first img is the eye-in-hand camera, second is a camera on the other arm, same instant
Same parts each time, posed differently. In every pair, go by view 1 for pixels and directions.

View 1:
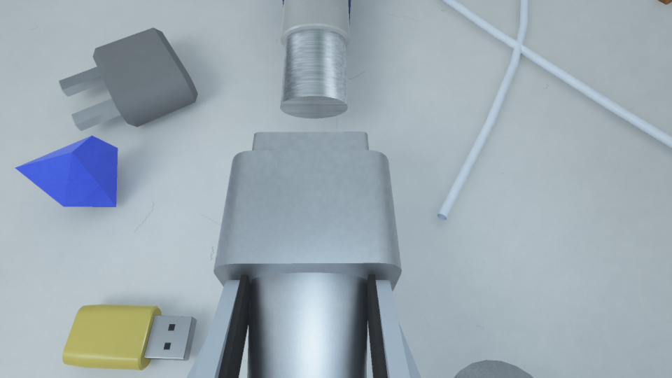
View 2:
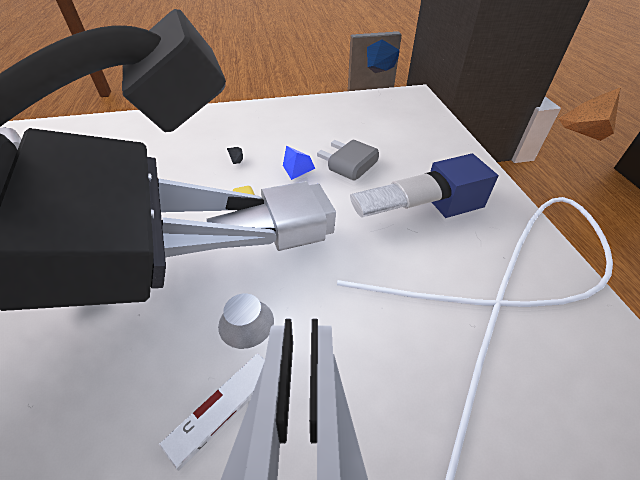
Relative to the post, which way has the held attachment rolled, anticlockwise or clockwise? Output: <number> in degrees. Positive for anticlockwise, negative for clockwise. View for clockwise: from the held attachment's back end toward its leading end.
0
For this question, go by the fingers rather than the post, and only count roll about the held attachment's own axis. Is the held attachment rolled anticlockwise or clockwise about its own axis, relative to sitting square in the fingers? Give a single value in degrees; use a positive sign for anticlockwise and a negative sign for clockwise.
0
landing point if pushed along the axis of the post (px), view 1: (313, 97)
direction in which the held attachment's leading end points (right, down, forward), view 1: [-0.01, -0.84, 0.55]

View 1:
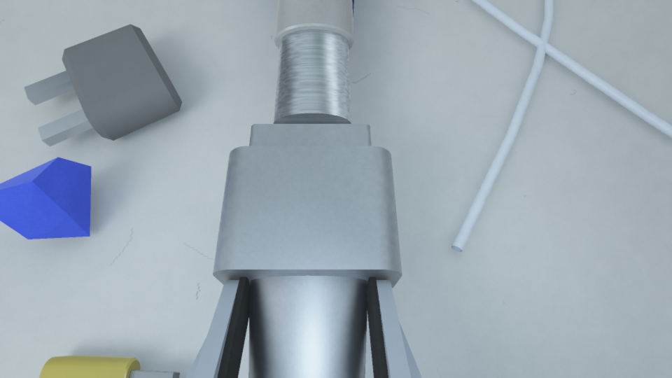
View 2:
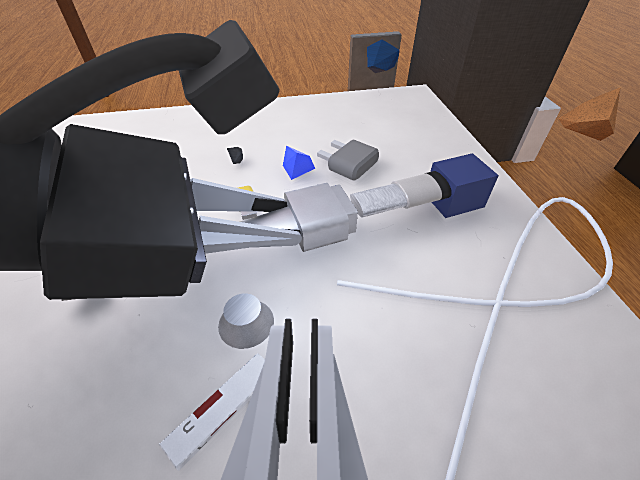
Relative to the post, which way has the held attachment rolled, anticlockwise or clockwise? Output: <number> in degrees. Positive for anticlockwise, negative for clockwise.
0
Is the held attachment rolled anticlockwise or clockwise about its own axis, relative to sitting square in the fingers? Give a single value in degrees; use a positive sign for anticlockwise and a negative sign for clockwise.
0
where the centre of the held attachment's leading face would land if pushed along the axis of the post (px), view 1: (312, 124)
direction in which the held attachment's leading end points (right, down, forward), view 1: [0.00, -0.89, 0.45]

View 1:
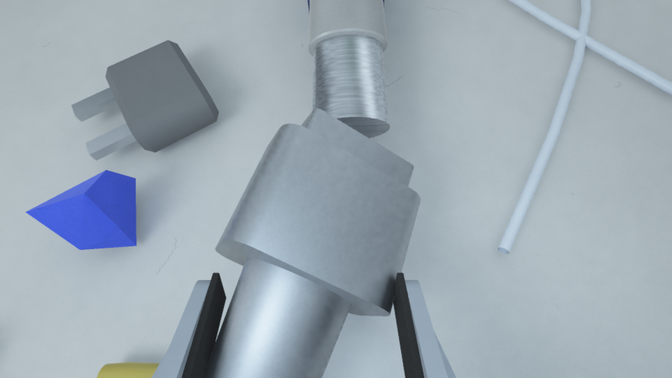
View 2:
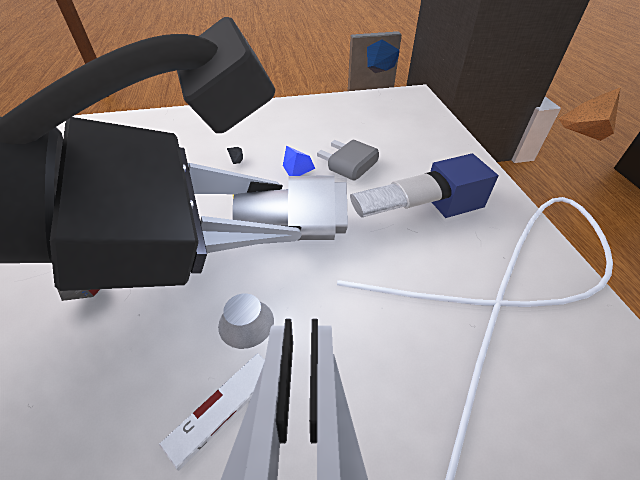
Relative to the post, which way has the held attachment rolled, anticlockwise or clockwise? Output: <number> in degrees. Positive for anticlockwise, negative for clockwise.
-29
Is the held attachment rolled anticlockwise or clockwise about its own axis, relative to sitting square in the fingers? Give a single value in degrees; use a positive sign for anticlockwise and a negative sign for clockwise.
-25
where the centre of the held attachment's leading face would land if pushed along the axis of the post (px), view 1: (350, 128)
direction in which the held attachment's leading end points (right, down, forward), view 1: [0.33, -0.84, 0.42]

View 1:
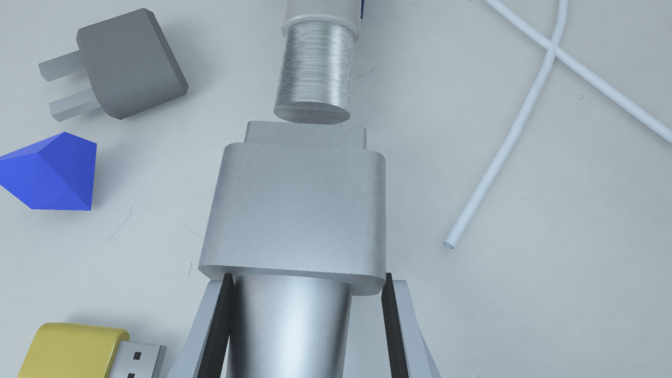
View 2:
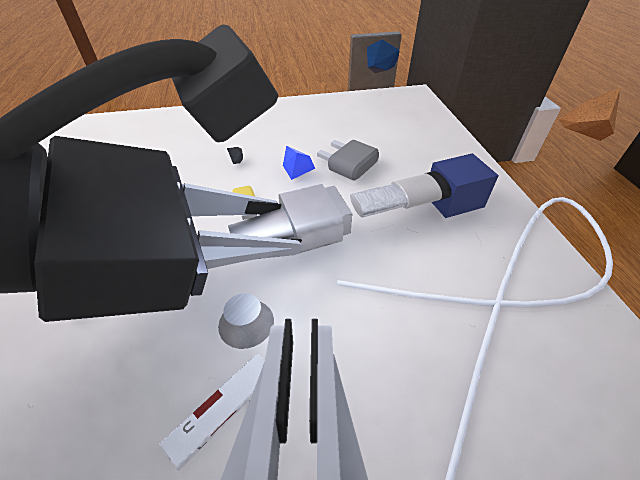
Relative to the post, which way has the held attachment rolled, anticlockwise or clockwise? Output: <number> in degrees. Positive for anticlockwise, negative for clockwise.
0
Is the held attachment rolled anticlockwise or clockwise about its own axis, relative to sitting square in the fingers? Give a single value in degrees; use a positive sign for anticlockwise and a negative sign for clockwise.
0
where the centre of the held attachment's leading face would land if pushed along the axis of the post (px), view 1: (311, 113)
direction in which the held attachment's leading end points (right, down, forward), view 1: [0.07, -0.90, 0.44]
